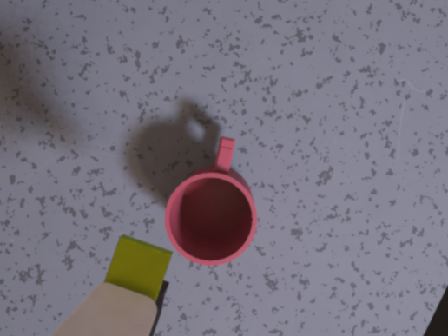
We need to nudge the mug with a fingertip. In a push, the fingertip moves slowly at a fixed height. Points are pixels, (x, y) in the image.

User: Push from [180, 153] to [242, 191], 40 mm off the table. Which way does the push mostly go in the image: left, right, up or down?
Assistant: right

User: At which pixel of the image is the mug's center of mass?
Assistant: [215, 201]

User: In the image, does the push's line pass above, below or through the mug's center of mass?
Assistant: Above it

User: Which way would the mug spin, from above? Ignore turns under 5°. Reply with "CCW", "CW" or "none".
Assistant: CW
